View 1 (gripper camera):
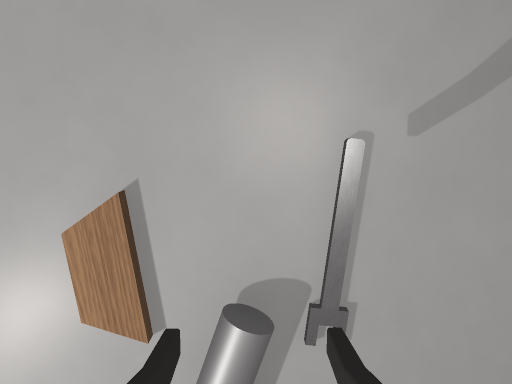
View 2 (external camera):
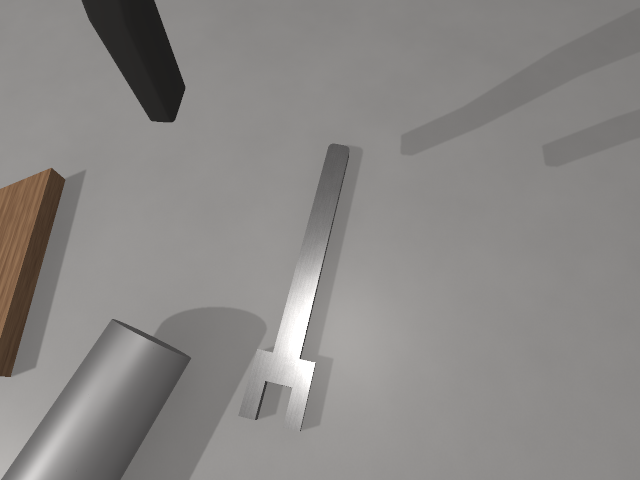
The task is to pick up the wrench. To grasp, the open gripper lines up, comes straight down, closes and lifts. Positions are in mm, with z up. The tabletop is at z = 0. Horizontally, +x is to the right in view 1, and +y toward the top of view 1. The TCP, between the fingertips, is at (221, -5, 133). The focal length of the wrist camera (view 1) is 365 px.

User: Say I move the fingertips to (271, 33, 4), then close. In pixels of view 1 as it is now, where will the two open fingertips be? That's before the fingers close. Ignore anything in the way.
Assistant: (276, 203) and (359, 202)

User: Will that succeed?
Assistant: Yes
